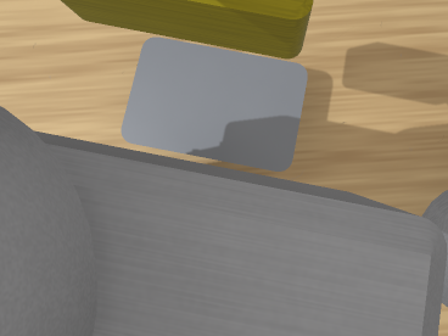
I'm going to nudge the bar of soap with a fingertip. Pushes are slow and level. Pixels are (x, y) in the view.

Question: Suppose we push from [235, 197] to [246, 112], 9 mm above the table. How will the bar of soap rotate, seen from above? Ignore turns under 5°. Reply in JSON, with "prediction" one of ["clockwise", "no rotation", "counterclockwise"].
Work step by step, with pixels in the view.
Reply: In the view, it goes mostly up.
The center of mass is at [219, 106].
The push's line passes right of the center of mass.
Pushing up, right of the center of mass, turns it counterclockwise.
Answer: {"prediction": "counterclockwise"}
